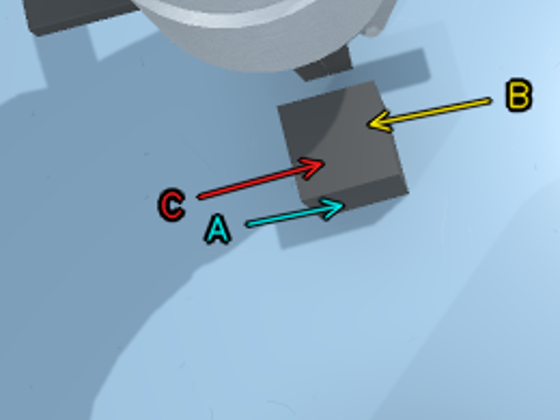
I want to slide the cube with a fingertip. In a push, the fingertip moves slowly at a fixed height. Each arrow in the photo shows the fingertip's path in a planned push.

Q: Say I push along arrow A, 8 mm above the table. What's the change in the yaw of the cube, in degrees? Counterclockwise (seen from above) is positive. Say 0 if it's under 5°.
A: 35
